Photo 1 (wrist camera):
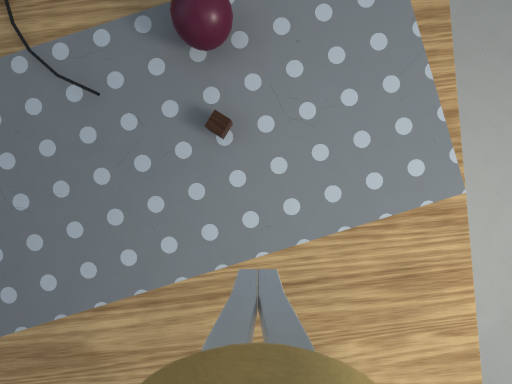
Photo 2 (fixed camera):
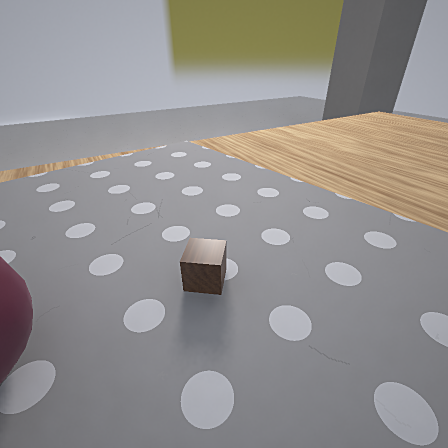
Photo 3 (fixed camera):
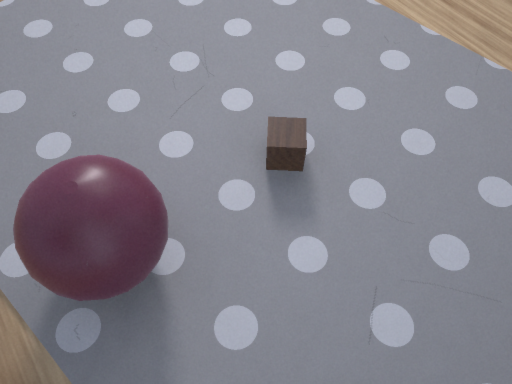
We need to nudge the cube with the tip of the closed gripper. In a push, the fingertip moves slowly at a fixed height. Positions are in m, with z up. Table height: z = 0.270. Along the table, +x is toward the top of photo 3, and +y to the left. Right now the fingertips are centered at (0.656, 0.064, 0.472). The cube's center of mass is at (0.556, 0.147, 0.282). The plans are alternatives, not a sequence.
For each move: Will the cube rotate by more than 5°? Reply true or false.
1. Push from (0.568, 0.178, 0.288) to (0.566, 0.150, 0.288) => true
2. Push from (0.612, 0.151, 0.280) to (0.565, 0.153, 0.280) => true
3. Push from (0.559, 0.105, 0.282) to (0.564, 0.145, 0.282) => true
